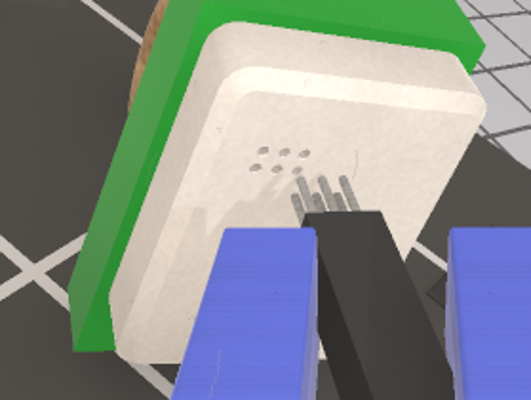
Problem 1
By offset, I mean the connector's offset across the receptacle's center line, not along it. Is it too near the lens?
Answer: No
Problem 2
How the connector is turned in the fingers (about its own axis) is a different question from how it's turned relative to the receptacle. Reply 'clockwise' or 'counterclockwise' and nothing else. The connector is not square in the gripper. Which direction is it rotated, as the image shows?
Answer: clockwise
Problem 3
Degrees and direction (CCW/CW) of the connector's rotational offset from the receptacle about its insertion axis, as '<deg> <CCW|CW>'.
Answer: 6 CCW
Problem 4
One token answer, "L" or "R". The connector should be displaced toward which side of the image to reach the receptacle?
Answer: L
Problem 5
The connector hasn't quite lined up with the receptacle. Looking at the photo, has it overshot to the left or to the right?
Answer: It has overshot to the right.
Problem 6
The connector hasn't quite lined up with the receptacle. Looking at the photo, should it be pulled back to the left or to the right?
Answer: It should be pulled back to the left.
